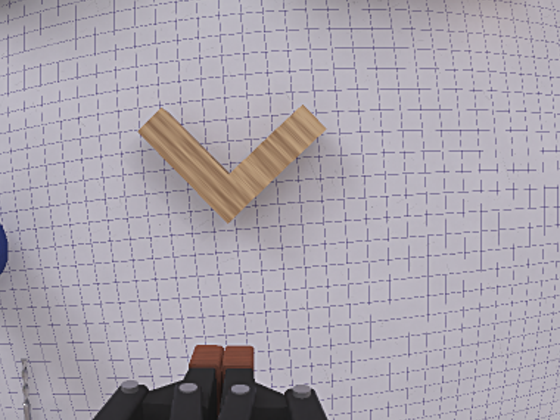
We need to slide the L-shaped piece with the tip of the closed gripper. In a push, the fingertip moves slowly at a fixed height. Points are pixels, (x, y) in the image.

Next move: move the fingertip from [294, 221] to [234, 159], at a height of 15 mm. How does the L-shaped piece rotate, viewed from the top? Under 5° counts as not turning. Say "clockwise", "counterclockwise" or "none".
none
